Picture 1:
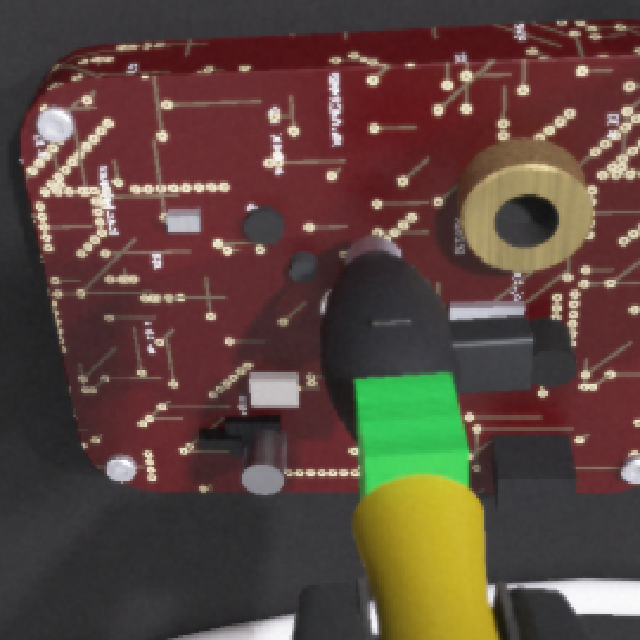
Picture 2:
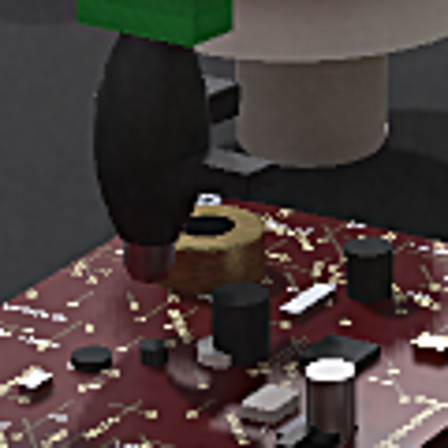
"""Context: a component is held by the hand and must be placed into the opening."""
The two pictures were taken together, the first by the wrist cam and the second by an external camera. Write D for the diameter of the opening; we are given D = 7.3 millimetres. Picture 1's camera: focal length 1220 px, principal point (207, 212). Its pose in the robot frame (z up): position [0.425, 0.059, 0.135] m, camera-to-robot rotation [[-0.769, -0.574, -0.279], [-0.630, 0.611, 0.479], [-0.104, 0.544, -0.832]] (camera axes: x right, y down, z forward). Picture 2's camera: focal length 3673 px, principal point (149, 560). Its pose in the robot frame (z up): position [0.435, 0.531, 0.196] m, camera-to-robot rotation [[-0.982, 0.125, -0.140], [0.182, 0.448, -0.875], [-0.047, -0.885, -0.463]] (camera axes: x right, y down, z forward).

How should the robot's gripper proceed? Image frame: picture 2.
Swing the component's back end 4° left and 4° closer to the camera, pivoting on its tip. Move the component 7.6 mm right and 16.3 mm farther from the camera. Then guide it straight in.
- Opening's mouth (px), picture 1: (526, 221)
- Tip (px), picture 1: (371, 249)
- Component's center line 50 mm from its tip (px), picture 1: (430, 598)
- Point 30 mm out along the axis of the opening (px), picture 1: (562, 397)
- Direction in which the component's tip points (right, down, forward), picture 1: [0.01, -0.56, 0.83]
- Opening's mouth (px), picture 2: (206, 226)
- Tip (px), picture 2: (148, 276)
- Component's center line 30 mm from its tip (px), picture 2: (153, 40)
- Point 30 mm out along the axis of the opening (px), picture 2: (197, 1)
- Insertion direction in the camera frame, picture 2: [0.05, 0.89, 0.46]
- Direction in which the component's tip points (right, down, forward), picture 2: [-0.02, 0.91, 0.41]
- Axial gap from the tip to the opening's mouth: 0.4 mm
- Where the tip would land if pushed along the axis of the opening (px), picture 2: (148, 279)
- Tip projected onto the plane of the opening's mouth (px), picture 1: (371, 248)
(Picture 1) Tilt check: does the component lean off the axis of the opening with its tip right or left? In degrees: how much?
Left, 5°
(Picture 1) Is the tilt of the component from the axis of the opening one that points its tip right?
No
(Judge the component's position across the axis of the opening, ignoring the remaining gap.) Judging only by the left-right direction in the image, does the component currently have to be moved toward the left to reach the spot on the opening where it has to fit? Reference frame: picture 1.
No
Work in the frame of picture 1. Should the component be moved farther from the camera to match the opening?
No
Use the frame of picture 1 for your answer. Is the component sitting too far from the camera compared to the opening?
Yes
